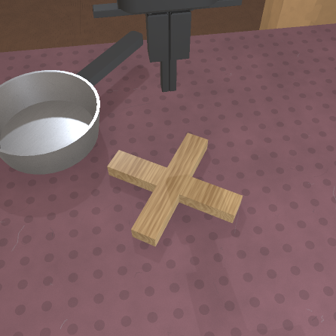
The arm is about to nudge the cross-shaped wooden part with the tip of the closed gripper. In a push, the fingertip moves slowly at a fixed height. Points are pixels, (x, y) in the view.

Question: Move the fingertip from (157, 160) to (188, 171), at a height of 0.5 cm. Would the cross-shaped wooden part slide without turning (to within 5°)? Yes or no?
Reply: No
